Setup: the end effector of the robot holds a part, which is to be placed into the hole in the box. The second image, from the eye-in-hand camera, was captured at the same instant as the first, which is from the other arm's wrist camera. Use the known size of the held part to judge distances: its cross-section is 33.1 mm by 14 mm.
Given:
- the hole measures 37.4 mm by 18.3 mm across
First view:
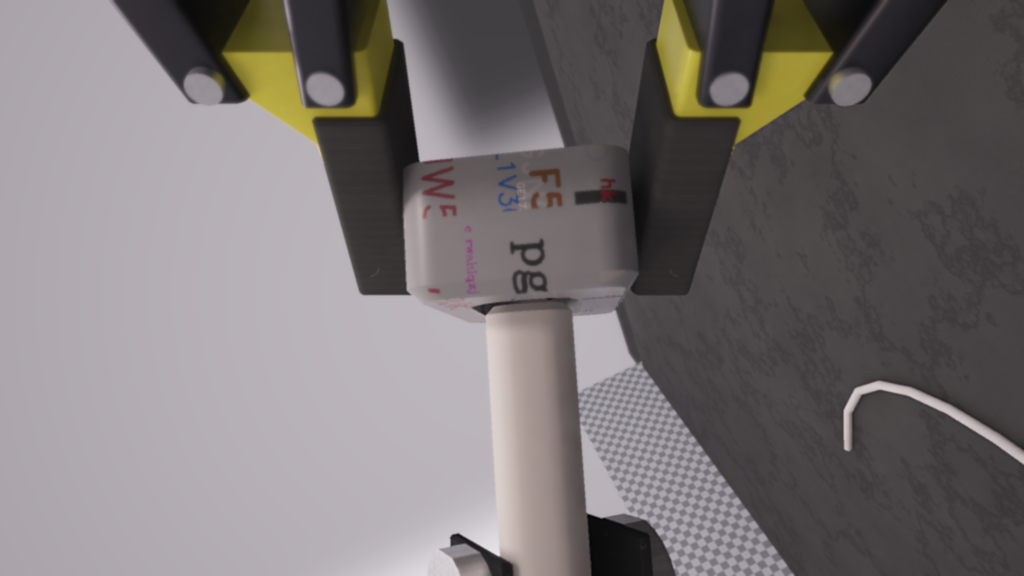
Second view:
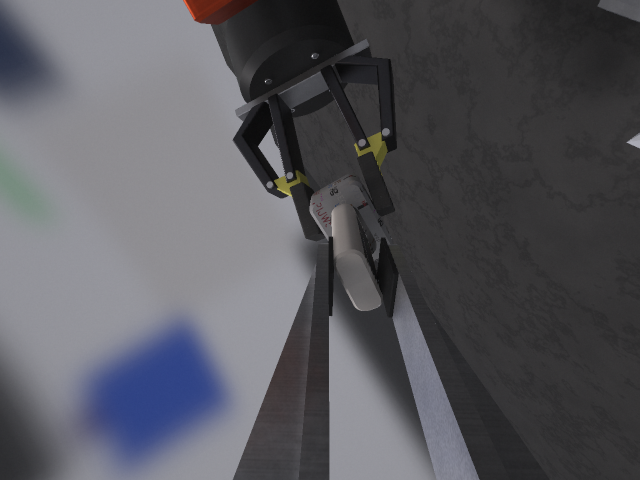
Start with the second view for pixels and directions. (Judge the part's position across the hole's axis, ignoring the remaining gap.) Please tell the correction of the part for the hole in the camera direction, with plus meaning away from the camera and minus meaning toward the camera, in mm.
+3.9 mm
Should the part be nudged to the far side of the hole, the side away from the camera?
Yes
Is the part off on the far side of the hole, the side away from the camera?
No
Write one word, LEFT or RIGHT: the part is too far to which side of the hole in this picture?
LEFT
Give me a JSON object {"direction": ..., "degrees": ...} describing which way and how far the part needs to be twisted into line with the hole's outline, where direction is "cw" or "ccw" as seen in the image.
{"direction": "ccw", "degrees": 5}
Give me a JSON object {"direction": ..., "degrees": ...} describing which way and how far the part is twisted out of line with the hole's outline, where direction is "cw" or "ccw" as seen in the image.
{"direction": "cw", "degrees": 5}
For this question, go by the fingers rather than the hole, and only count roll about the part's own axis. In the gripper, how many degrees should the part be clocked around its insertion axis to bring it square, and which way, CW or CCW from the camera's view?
26° CW
